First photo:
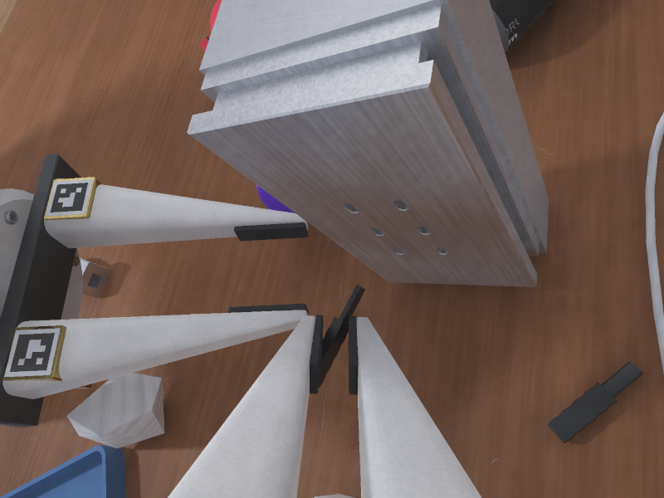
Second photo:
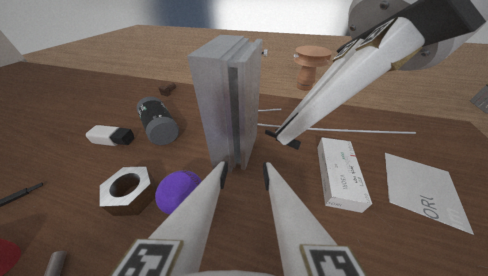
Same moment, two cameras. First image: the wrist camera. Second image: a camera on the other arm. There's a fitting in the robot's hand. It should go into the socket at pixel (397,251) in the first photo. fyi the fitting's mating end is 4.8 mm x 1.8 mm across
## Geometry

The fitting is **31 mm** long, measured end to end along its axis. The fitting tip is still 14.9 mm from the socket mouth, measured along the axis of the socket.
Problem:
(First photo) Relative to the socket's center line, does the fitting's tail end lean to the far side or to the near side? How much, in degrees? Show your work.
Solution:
If it were straight, the fitting would be seen about 76° from end-on
It's seen about 86° from end-on
Its tail end leans 86 - 76 = 10° to the far side, so its tip points to the near side
Answer: 10° to the far side

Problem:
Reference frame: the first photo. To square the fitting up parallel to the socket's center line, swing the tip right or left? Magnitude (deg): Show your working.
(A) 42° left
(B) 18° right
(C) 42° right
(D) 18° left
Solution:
Tip at (361, 287)
20 mm back along its center line: (329, 348)
If it were straight, that would be at (349, 355)
The difference has a component of 21.6 px left
At about 3.51 px/mm, that's 21.6 / 3.51 = 6.2 mm
Its tail end leans asin(6.2 / 20) = 18° that way, so its tip points right
Answer: D

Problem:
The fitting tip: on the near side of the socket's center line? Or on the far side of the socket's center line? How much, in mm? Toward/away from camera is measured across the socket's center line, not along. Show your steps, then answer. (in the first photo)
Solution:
The first photo: tip at (361, 287), socket at (397, 251)
The second photo: tip at (265, 131), socket at (250, 133)
Let g be the gap along the axis, d the offset away from the first photo's camera, and s the offset to the right in the first photo
s ≈ -9.3 mm
In the first photo it looks 12.0 mm out along the axis: 0.95 g + 0.32 d + 0.01 s = 12.0
In the second photo it looks -3.7 mm across the axis (down is positive): 0.97 d - 0.26 s = -3.7
Solving: g = 14.9 mm, d = -6.3 mm
Answer: 6.3 mm to the near side
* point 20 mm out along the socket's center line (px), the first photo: (388, 313)
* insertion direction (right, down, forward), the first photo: [0.18, -0.94, 0.30]
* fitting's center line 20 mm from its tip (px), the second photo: (286, 140)
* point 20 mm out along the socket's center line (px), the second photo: (271, 136)
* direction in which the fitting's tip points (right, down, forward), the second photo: [-0.81, -0.39, 0.43]
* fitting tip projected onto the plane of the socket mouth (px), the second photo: (249, 128)
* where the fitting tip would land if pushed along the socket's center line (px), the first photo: (369, 240)

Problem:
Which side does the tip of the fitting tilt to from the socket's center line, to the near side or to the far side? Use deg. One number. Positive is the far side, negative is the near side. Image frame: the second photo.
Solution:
16

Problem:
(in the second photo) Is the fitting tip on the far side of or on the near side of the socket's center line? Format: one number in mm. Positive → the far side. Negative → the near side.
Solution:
-10.6
